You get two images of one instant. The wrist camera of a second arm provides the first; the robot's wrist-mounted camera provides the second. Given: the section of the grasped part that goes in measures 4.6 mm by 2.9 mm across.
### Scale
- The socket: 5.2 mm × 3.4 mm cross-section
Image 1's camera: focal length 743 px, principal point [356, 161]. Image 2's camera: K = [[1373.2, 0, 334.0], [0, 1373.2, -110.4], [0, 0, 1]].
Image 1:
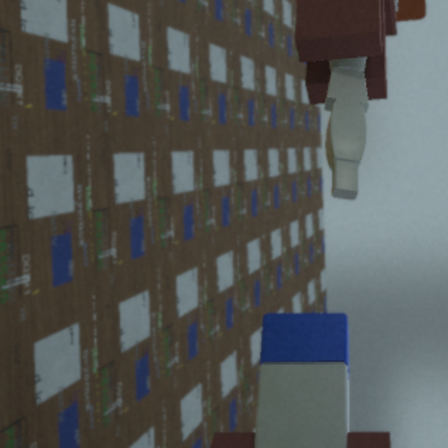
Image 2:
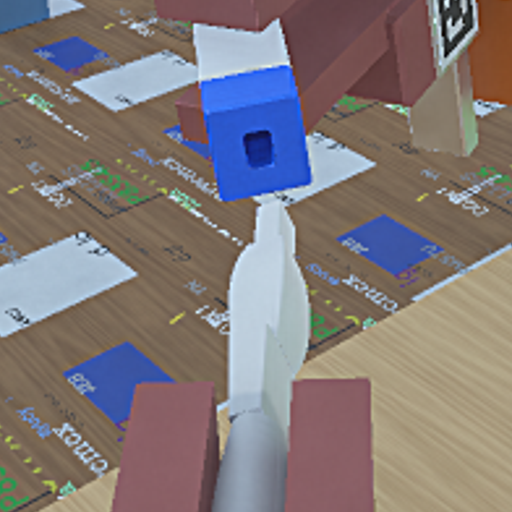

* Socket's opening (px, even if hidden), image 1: [307, 324]
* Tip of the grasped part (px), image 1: [344, 194]
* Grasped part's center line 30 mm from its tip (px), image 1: [346, 79]
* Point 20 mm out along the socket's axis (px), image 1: [311, 216]
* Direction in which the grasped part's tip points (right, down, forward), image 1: [0.00, 0.77, -0.64]
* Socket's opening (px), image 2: [259, 149]
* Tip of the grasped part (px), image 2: [276, 219]
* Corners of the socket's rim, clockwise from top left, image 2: [242, 134], [269, 129], [276, 164], [248, 170]
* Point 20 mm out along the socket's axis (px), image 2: [276, 244]
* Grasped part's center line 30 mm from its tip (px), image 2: [260, 427]
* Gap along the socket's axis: 24.1 mm
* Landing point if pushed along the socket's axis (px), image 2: [255, 106]
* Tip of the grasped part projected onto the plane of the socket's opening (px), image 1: [343, 323]
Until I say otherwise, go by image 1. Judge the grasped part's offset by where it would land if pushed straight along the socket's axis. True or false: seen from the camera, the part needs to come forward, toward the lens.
False
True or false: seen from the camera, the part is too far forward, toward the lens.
True
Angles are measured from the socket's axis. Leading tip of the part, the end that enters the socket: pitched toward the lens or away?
Toward the lens
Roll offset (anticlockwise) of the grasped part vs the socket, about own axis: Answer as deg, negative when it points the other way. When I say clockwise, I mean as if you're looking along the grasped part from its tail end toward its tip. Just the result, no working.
14
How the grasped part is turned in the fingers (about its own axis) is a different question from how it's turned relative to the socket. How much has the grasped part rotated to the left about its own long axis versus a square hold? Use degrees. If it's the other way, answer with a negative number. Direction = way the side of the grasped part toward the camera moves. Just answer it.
-19
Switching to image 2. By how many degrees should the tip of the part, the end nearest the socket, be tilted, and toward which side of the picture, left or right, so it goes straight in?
9° to the left
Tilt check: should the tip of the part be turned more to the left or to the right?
left
